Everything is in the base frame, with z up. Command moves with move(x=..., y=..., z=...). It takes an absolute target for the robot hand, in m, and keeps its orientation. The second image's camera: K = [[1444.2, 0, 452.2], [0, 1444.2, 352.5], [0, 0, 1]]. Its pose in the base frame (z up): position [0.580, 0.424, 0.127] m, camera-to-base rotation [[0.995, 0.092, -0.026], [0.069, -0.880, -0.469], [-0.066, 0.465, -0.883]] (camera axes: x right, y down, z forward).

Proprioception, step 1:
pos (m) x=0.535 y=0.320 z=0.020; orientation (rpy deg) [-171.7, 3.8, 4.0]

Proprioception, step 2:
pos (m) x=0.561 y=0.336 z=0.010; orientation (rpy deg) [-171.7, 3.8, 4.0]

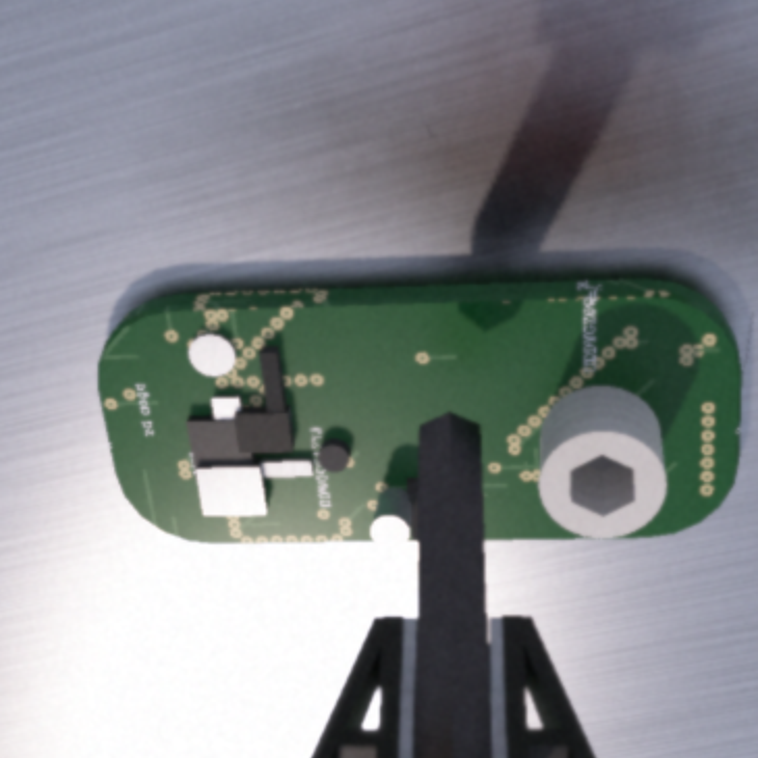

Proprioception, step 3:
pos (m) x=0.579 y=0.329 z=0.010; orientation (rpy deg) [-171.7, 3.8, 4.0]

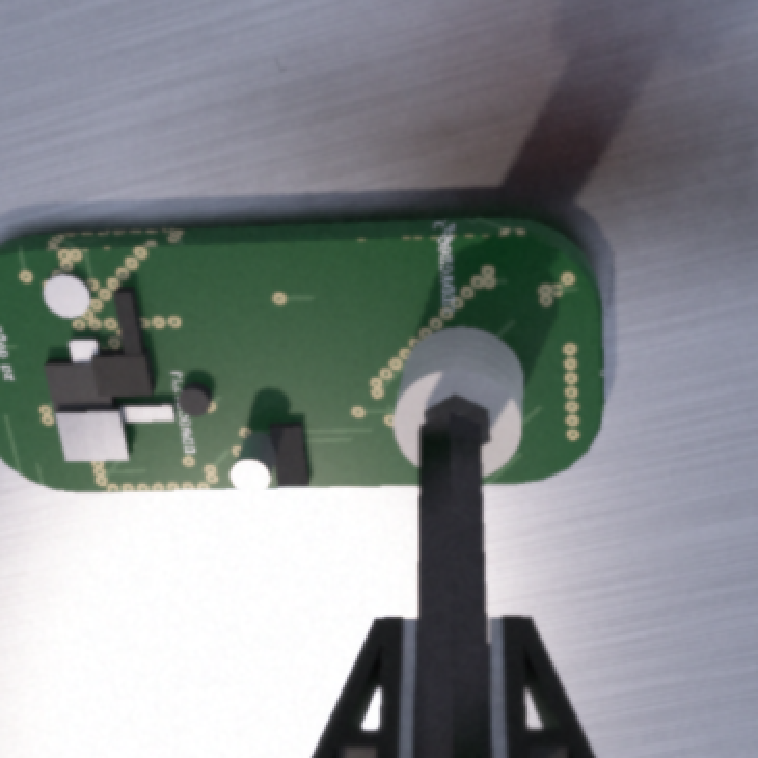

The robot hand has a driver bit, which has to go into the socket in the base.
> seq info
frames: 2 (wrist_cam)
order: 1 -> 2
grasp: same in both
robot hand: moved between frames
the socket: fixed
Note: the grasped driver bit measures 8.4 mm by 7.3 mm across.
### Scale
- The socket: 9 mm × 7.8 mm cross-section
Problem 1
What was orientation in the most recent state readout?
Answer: [-171.7, 3.8, 4.0]

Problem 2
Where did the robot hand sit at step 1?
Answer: x=0.535 y=0.320 z=0.020

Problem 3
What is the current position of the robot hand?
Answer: x=0.579 y=0.329 z=0.010

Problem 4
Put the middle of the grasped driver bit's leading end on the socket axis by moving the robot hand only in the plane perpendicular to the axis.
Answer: move(x=0.580, y=0.330, z=0.010)
